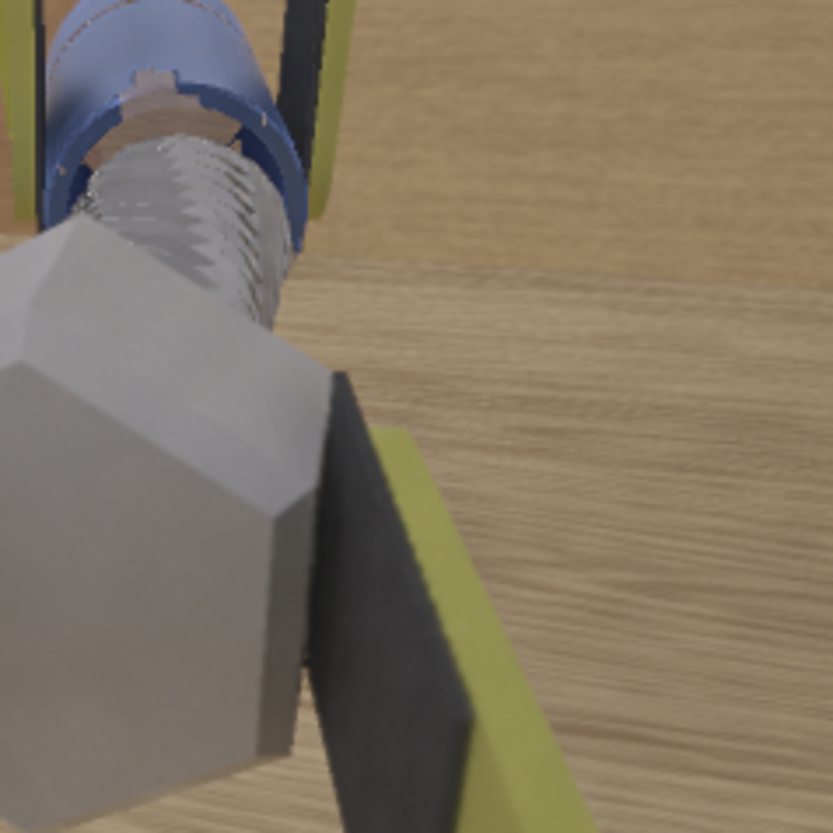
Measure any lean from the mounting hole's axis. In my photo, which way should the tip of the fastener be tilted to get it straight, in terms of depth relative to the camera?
Toward the camera
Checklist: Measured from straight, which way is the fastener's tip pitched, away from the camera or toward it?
The tip is pitched 3° away from the camera.
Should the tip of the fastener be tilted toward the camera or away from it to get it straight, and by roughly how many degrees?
Toward the camera, 3°
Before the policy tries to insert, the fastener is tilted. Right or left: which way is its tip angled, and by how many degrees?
Right, 11 degrees
